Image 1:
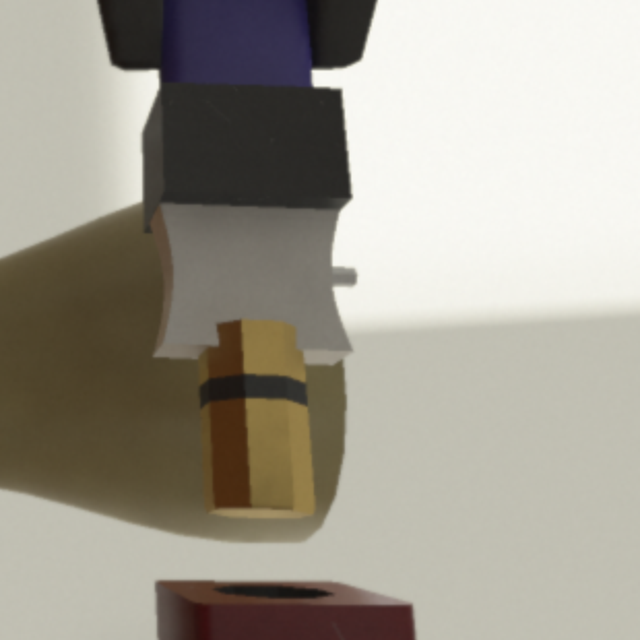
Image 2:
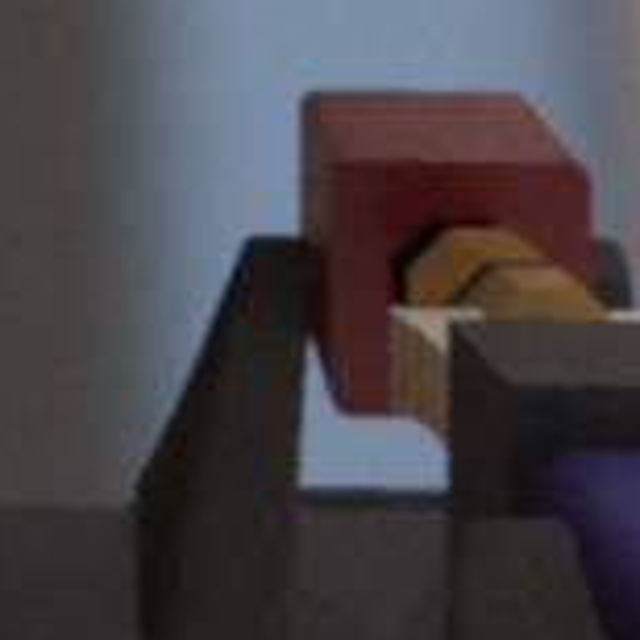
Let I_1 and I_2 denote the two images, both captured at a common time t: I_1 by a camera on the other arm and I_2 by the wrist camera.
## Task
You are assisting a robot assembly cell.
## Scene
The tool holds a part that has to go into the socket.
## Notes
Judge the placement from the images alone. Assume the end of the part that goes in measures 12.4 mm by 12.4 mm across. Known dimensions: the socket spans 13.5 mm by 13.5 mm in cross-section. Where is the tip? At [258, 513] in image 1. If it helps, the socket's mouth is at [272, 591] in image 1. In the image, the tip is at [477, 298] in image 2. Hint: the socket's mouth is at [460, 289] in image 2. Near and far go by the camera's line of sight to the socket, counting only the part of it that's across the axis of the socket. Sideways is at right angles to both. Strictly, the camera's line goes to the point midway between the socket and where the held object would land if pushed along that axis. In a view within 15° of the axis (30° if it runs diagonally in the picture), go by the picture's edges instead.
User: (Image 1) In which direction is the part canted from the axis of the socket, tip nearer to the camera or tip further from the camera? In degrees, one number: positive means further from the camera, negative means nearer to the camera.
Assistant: -8
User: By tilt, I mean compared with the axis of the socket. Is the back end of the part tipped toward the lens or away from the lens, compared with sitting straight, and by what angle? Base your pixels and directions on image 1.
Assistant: Away from the lens, 8°
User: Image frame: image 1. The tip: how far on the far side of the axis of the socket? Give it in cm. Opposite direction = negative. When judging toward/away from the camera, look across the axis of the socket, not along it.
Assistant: 0.24
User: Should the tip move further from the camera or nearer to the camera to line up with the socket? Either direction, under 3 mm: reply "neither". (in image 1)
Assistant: neither
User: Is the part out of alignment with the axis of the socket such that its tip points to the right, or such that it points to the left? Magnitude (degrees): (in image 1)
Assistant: left, 1 deg
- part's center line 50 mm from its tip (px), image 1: [238, 152]
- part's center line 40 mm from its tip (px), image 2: [622, 437]
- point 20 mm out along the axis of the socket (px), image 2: [506, 376]
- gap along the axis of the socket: 0.90 cm
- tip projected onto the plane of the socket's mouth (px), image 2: [458, 263]
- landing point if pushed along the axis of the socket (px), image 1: [264, 589]
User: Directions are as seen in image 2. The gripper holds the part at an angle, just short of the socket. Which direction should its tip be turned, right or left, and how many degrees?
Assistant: Right, 6 degrees
